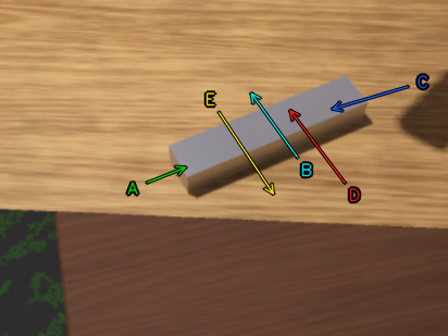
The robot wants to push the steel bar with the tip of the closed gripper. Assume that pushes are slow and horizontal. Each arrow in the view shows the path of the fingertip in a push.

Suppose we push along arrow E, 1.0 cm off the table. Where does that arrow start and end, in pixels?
From [218, 112] to [273, 193]

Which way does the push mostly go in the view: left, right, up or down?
down

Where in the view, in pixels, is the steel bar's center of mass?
[269, 132]

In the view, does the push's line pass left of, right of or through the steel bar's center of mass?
Left of it

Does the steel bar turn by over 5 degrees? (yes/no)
yes
